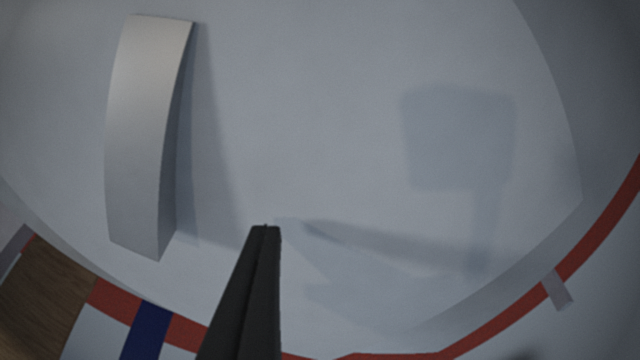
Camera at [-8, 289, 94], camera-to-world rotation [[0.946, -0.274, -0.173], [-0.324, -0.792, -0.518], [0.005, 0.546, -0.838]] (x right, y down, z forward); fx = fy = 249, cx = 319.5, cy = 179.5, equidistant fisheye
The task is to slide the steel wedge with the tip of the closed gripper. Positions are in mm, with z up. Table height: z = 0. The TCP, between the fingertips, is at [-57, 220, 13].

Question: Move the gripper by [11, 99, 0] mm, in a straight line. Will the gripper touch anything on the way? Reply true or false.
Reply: false

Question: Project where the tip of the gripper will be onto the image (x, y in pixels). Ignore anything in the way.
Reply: [180, 5]
